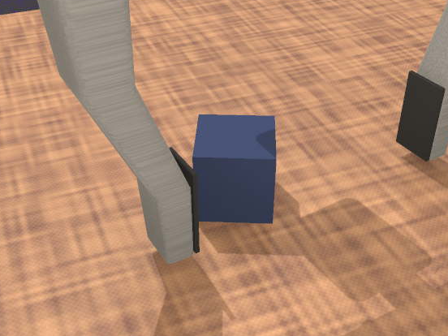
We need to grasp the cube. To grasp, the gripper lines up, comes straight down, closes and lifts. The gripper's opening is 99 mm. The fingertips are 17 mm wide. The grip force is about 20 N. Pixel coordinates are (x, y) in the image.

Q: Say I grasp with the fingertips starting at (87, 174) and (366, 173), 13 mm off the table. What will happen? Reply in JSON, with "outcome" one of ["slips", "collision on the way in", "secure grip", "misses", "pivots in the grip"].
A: {"outcome": "secure grip"}
